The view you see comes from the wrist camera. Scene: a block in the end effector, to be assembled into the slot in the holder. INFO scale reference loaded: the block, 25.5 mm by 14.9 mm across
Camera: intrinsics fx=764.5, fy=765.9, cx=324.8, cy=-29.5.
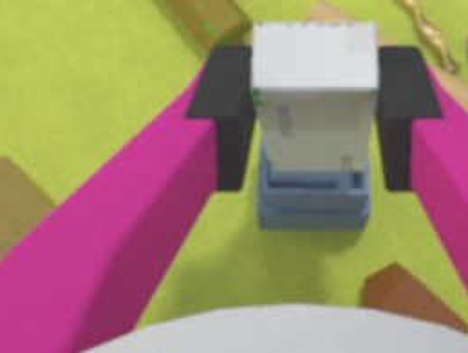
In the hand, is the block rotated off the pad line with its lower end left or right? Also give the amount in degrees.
0°
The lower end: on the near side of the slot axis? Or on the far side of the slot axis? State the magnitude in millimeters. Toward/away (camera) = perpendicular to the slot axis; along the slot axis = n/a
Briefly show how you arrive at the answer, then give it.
Lower end at (317, 144), slot at (315, 157)
Gap along the axis ≈ 18.4 mm
Pushed straight in, it lands at (315, 162)
Its miss has a component of 4.8 px to the near side
Scale that way ≈ 3.28 px/mm
Offset = 4.8 / 3.28 = 1.5 mm
Answer: Near side, 1.5 mm
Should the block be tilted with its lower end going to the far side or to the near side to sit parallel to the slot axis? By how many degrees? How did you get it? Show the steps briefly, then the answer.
If it were straight, the block would be seen about 17° from end-on
It's seen about 15° from end-on
Its top leans 17 - 15 = 2° to the near side, so its lower end points to the far side
Answer: Near side, 2°
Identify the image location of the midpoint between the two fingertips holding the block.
(316, 78)
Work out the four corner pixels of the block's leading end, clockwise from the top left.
(275, 120), (360, 120), (361, 168), (273, 168)
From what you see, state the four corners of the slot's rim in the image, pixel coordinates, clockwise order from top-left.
(268, 127), (363, 128), (364, 189), (266, 188)
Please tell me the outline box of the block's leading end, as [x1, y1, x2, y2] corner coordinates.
[273, 120, 361, 168]
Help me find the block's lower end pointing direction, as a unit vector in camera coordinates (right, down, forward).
[0.00, 0.47, 0.88]
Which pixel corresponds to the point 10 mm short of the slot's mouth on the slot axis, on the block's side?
(317, 148)
